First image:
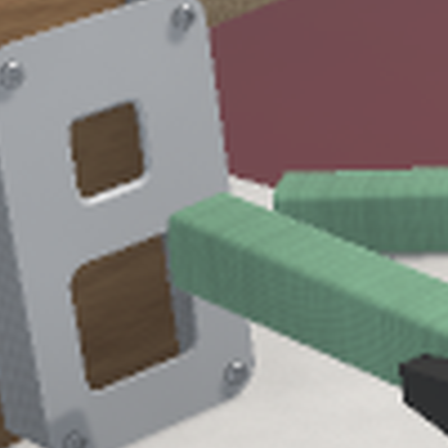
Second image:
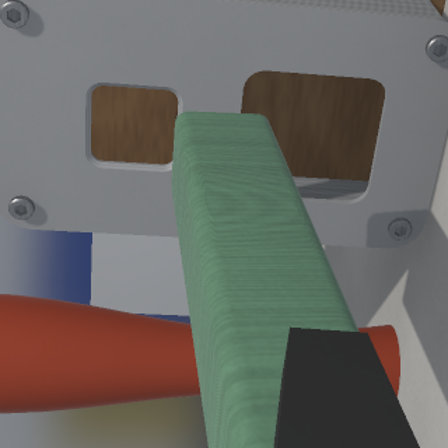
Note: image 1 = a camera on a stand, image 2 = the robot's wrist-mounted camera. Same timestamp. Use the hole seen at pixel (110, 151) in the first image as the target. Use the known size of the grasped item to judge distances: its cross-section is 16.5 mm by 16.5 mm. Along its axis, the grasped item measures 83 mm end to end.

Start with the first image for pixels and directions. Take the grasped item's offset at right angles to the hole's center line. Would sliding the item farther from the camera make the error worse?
Yes
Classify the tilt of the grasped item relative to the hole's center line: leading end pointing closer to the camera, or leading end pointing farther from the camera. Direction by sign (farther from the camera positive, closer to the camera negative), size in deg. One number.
-6
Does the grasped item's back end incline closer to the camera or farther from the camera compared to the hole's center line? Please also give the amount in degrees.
6° farther
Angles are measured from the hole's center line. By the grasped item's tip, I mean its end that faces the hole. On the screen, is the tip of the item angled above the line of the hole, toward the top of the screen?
Yes
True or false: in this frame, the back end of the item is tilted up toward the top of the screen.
False
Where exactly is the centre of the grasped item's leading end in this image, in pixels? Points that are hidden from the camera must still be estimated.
x=201, y=239
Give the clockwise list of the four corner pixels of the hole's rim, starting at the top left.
x=68, y=124, x=138, y=99, x=150, y=177, x=81, y=203
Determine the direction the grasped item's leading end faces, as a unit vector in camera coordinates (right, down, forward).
[-0.73, -0.30, 0.62]
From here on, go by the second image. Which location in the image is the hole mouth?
x=133, y=128
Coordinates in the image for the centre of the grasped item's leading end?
x=220, y=156
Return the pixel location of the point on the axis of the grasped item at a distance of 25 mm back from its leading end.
x=238, y=223
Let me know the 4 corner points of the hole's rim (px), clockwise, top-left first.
x=90, y=86, x=178, y=92, x=174, y=168, x=90, y=163
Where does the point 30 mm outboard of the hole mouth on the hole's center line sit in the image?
x=122, y=206
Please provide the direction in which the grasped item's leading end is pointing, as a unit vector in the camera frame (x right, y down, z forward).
[-0.16, -0.45, 0.88]
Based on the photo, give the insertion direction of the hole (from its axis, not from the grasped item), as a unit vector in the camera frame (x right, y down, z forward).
[-0.07, -0.50, 0.86]
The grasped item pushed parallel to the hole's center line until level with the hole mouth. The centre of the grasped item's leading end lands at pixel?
x=217, y=109
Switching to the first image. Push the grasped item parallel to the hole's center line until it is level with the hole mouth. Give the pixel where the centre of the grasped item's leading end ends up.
x=144, y=217
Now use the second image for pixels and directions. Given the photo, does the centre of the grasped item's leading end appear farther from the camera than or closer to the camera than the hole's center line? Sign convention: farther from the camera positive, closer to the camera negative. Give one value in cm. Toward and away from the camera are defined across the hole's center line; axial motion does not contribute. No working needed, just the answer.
-0.52
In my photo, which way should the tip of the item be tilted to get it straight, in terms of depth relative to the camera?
Toward the camera
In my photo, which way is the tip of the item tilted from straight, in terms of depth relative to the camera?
Away from the camera
